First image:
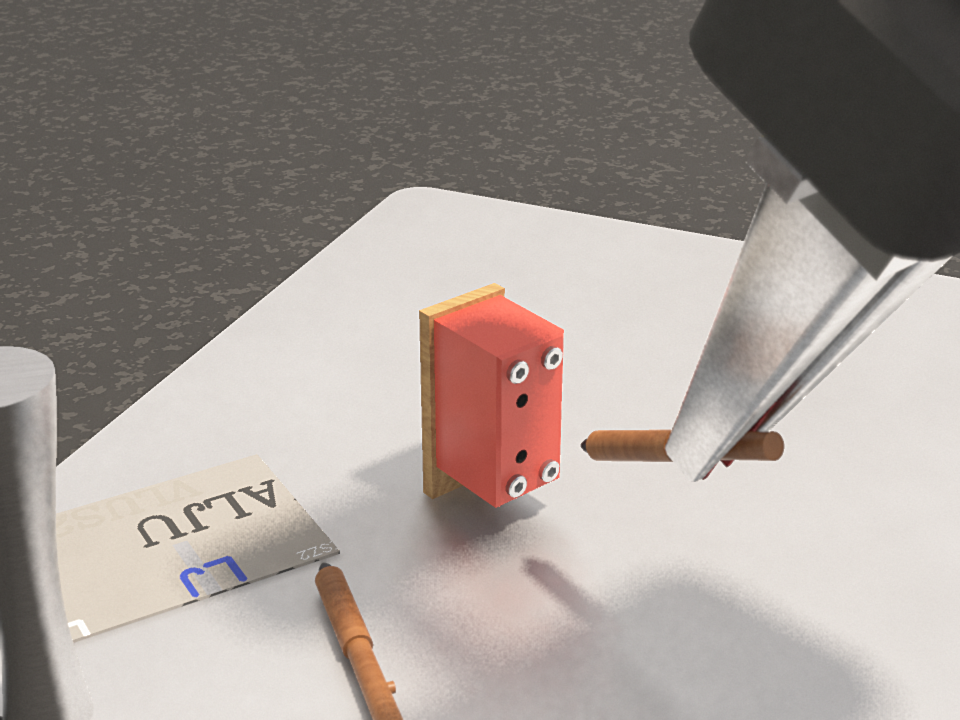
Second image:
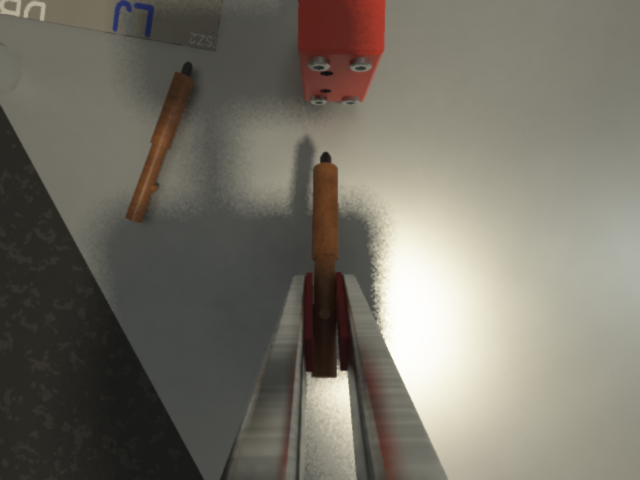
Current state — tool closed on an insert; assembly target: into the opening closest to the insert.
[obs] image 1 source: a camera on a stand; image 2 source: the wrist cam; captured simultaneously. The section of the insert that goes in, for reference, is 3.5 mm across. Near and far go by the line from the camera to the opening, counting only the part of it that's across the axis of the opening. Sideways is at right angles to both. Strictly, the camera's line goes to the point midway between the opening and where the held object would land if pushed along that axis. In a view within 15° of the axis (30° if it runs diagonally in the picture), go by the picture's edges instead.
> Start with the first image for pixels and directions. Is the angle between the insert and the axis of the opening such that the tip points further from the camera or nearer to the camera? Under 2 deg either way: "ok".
Further

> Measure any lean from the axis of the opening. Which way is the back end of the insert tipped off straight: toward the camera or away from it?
The back end is tipped toward the camera.

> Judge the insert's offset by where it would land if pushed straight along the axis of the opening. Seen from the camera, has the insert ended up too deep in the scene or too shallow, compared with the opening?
Too deep

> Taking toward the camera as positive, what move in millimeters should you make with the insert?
1.5 mm

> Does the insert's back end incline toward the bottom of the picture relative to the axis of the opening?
No

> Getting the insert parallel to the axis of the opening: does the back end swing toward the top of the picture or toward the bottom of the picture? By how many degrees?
Down, 18.9 deg
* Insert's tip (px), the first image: (583, 445)
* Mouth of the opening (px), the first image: (522, 400)
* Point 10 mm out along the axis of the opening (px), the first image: (548, 416)
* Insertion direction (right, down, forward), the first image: [-0.63, -0.38, 0.68]
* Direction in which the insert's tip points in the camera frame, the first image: [-0.56, 0.04, 0.82]
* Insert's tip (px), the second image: (325, 153)
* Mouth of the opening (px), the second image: (326, 73)
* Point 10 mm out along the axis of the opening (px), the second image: (326, 107)
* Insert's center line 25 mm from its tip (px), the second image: (325, 228)
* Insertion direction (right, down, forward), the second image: [0.01, -1.00, -0.06]
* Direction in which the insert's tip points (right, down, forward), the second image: [0.01, -0.92, 0.38]
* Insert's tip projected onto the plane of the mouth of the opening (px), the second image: (326, 75)
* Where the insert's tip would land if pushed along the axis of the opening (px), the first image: (522, 407)
